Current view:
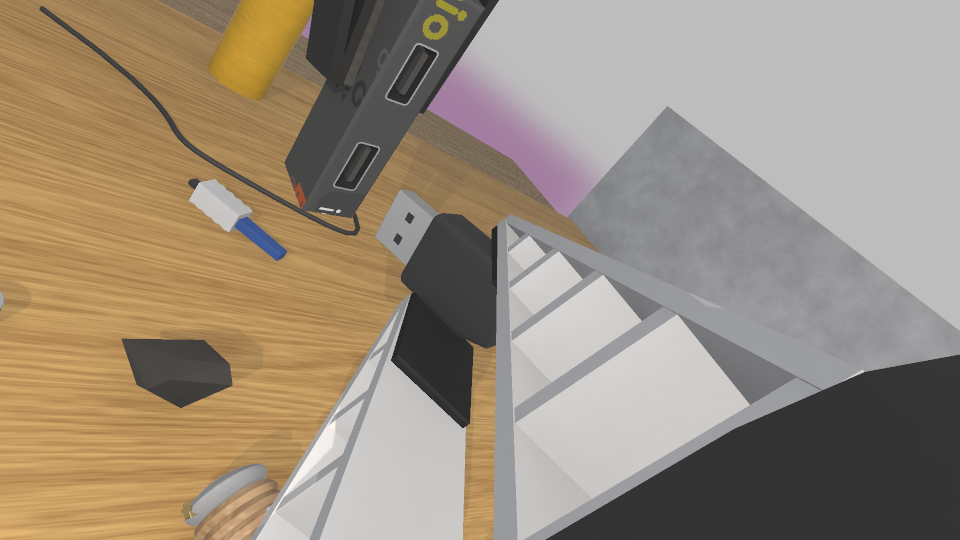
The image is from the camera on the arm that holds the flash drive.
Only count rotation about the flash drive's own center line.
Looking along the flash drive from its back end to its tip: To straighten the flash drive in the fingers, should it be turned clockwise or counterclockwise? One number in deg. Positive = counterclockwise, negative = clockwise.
-11.4
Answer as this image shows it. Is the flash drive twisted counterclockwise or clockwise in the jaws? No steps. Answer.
counterclockwise
